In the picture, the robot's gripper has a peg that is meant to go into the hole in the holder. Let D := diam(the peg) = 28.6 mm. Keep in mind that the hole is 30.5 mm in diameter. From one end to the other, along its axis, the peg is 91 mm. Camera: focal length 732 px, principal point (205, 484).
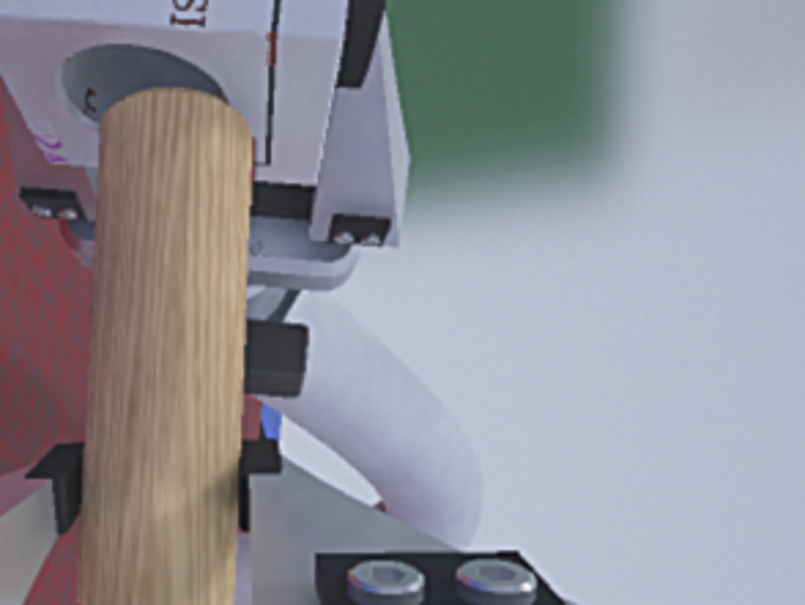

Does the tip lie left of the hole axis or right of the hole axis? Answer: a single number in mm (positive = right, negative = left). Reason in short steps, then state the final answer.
Tip at (177, 125), hole at (143, 102)
Gap along the axis ≈ 3.3 mm
Pushed straight in, it lands at (179, 109)
Its miss has a component of 36.7 px right
Scale that way ≈ 5.35 px/mm
Offset = 36.7 / 5.35 = 6.9 mm
So: 6.9

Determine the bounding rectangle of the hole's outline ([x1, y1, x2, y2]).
[61, 48, 223, 146]

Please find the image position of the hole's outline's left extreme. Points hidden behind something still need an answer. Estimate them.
(61, 87)

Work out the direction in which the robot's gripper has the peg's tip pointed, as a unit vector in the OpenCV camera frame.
[0.04, -1.00, 0.05]

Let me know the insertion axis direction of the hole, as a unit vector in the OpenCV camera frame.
[0.12, -0.99, 0.06]

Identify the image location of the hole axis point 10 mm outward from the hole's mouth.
(136, 153)

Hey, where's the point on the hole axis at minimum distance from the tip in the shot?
(140, 119)
